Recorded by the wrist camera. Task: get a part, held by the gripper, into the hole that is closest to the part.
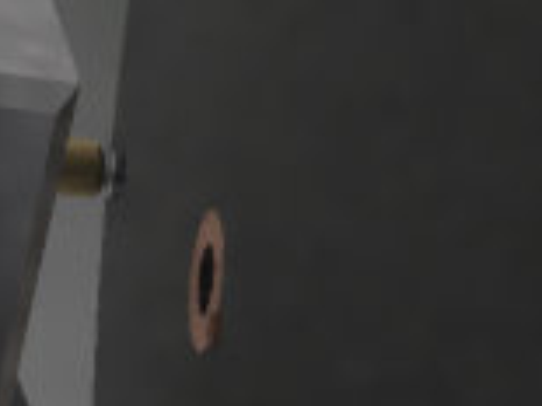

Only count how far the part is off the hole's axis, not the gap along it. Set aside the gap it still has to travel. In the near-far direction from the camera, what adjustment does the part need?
Move it nearer the camera.

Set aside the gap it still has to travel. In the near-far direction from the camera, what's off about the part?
It's too far from the camera.
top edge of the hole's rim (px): [210, 242]

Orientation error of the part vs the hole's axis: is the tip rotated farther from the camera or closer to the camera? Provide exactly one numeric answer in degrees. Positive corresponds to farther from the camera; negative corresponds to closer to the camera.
5.2

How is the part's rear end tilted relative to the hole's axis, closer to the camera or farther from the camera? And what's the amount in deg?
closer, 5.2°
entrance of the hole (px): [206, 279]

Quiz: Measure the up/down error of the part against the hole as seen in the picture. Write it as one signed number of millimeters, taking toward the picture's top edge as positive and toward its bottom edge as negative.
+5.6 mm
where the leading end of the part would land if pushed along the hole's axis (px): [189, 188]
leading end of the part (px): [100, 170]
